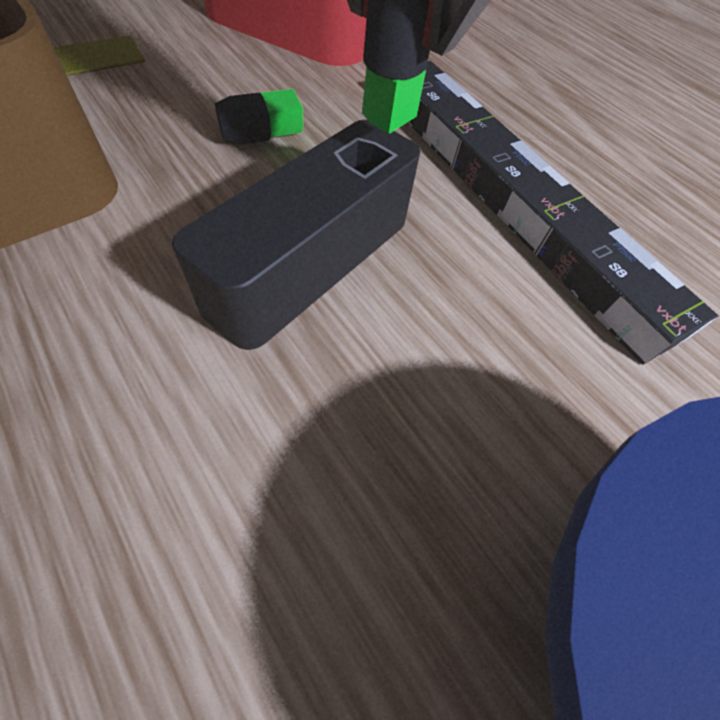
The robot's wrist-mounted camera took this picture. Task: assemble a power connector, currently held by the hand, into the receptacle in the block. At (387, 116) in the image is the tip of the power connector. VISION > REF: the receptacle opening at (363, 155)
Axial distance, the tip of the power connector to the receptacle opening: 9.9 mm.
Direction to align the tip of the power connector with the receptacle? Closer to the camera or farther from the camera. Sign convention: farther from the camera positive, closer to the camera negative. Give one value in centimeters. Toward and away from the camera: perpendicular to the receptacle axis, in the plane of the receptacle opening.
-0.42
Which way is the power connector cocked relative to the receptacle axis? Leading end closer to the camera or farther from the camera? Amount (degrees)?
Closer, 1°
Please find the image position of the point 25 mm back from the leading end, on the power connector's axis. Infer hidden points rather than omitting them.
(402, 8)
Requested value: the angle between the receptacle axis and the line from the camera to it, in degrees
56°
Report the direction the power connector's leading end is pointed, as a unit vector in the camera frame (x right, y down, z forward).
[-0.09, 0.51, 0.85]
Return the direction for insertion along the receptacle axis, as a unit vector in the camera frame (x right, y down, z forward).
[-0.08, 0.50, 0.86]
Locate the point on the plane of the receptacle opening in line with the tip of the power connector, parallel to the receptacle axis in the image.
(382, 149)
